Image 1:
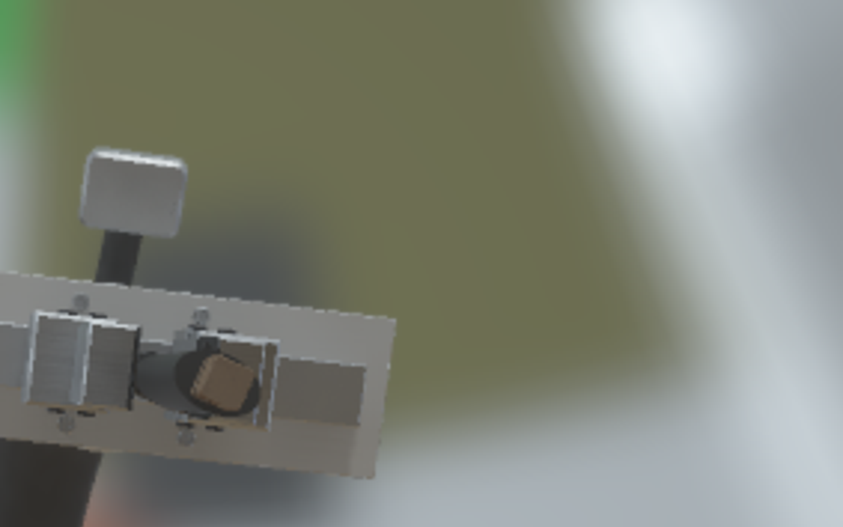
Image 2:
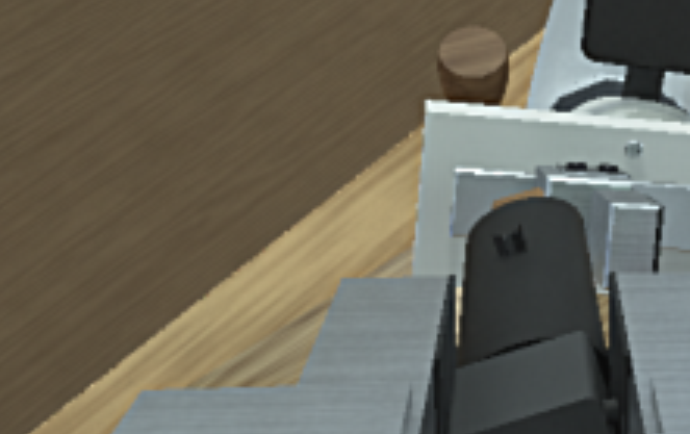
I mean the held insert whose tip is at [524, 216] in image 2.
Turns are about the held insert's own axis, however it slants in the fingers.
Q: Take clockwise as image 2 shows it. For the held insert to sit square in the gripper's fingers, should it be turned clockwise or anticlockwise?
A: clockwise
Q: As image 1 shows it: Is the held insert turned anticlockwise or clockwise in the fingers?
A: clockwise
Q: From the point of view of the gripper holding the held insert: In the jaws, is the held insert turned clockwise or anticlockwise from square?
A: anticlockwise
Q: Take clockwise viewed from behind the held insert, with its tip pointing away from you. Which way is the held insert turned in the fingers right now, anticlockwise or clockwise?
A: anticlockwise
